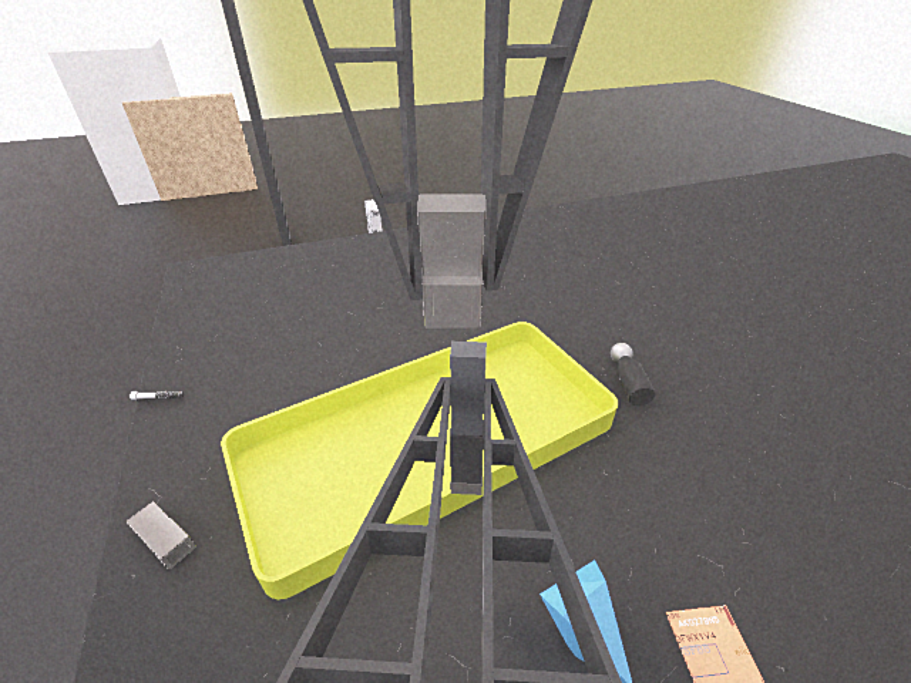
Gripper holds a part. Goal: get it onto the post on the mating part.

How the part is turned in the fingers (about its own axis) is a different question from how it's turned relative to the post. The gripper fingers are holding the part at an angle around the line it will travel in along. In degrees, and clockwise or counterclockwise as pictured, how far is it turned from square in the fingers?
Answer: 13 degrees, clockwise
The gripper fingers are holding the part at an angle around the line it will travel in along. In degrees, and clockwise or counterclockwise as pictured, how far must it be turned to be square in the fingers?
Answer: 13 degrees, counterclockwise
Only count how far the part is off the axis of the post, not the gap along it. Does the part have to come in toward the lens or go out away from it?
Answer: in
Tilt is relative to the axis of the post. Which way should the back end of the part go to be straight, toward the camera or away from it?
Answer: Away from the camera, by 11°.
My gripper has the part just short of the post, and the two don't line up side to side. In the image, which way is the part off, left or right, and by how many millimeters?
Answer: Left, 5.1 mm
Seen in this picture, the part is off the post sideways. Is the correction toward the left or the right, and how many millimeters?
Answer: Toward the right, 5.1 mm
